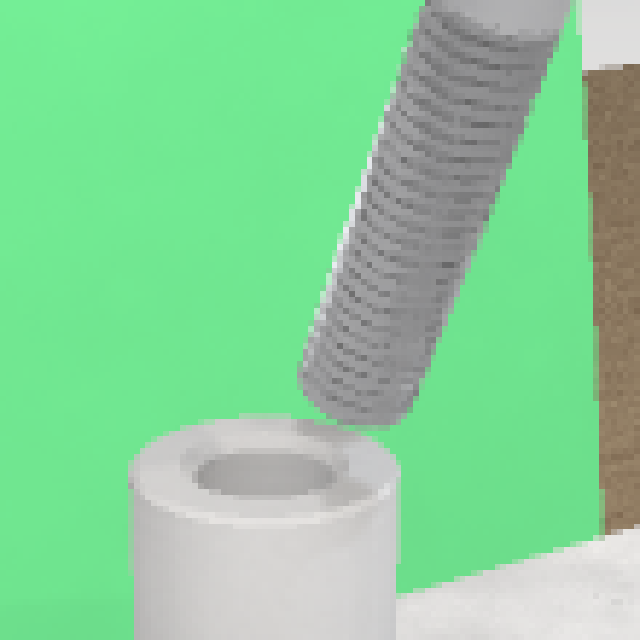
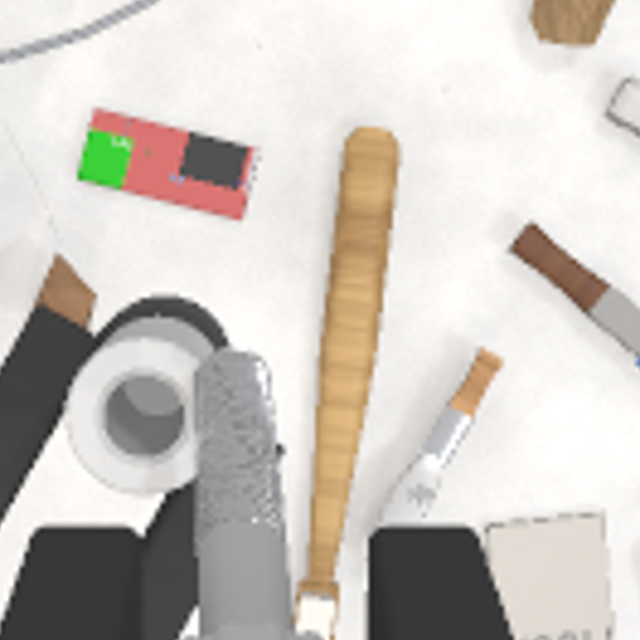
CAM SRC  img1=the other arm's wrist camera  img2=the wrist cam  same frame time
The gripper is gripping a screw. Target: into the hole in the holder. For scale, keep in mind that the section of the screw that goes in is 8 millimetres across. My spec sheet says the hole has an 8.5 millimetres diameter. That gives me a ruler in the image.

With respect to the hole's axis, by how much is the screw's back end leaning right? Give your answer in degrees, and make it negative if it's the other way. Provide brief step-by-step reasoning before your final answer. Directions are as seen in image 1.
Tip at [354, 389]
20 mm back along its center line: [447, 137]
If it were straight, that would be at [360, 81]
The difference has a component of 82.7 px right
At about 16.96 px/mm, that's 82.7 / 16.96 = 4.9 mm
Its back end leans asin(4.9 / 20) = 14° that way, so its tip points left
=> 14
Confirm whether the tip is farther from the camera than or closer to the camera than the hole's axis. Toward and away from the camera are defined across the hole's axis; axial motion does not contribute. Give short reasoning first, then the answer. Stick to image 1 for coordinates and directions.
Tip at [354, 389], hole at [264, 463]
Gap along the axis ≈ 1.7 mm
Pushed straight in, it lands at [354, 413]
Its miss has a component of 51.1 px farther from the camera
Scale that way ≈ 6.02 px/mm
Offset = 51.1 / 6.02 = 8.5 mm
=> farther
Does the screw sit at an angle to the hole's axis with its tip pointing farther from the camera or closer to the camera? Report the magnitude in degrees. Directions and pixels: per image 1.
farther, 21 degrees
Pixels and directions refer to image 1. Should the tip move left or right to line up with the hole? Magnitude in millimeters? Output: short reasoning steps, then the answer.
Tip at [354, 389], hole at [264, 463]
Gap along the axis ≈ 1.7 mm
Pushed straight in, it lands at [354, 413]
Its miss has a component of 89.0 px right
Scale that way ≈ 16.05 px/mm
Offset = 89.0 / 16.05 = 5.5 mm
=> left, 5.5 mm
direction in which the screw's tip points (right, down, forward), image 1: [-0.24, 0.65, 0.72]
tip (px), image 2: [232, 378]
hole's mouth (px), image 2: [143, 417]
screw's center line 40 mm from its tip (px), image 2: [247, 633]
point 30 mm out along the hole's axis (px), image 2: [125, 463]
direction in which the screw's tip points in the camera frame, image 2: [-0.05, -0.52, 0.85]
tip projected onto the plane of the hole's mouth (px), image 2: [232, 376]
